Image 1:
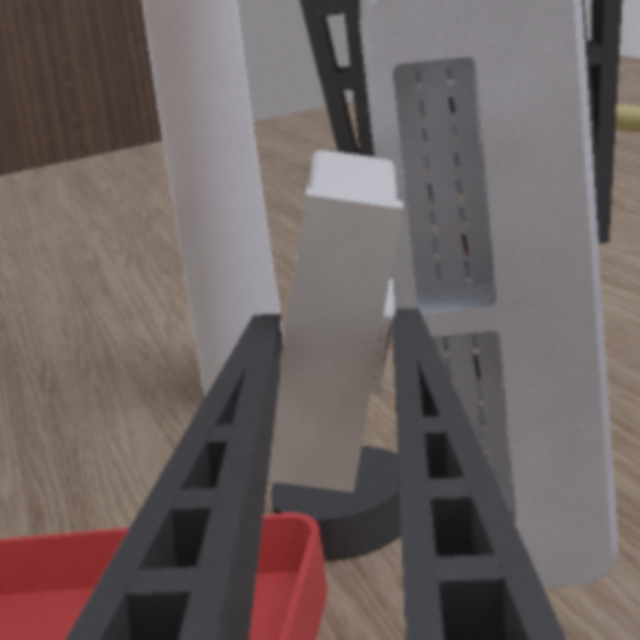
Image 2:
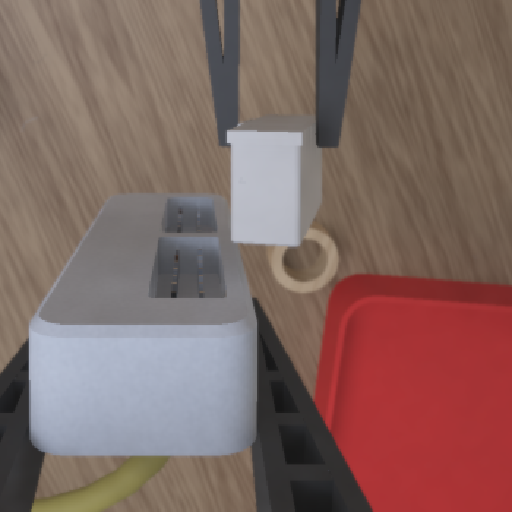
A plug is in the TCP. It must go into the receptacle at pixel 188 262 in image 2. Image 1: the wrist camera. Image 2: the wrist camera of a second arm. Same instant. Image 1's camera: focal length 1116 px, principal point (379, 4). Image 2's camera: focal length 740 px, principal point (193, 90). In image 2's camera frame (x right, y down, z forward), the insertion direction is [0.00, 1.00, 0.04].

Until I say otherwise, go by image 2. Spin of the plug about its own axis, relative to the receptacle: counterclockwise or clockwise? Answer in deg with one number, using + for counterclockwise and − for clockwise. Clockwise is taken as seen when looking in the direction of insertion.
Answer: -15
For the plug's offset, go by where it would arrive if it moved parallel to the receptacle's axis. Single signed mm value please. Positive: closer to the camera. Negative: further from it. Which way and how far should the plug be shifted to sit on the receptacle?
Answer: 10.5
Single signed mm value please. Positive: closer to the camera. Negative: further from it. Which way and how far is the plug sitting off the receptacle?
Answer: -10.5
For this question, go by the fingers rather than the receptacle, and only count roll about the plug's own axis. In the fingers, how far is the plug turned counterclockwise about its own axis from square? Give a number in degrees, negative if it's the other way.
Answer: -11
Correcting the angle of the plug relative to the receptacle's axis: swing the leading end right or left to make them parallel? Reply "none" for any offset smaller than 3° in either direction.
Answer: none
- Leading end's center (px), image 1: (334, 281)
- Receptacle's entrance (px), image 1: (446, 188)
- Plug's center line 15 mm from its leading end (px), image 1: (331, 337)
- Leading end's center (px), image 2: (281, 220)
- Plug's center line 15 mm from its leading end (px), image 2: (281, 135)
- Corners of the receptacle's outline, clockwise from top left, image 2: (159, 236), (218, 236), (227, 298), (146, 298)
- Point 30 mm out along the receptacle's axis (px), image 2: (188, 79)
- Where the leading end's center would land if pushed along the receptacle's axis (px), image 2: (281, 248)
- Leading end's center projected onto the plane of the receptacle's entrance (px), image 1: (335, 264)
